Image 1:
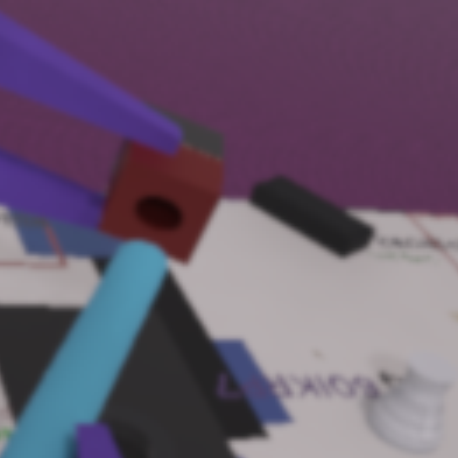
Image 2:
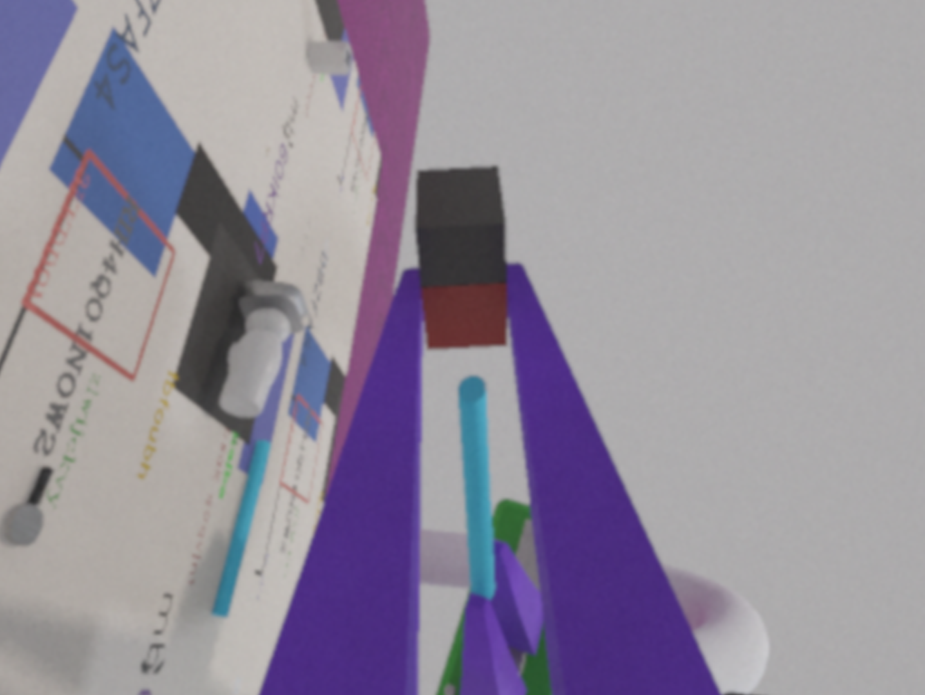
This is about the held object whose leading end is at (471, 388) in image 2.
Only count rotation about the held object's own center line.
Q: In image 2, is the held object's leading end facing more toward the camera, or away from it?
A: Toward

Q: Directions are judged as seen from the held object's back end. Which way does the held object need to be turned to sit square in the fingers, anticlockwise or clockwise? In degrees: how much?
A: Anticlockwise, 13°

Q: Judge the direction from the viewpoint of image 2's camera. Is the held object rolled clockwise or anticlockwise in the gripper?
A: Anticlockwise

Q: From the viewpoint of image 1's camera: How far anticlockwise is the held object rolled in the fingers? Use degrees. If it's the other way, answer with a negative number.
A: -13
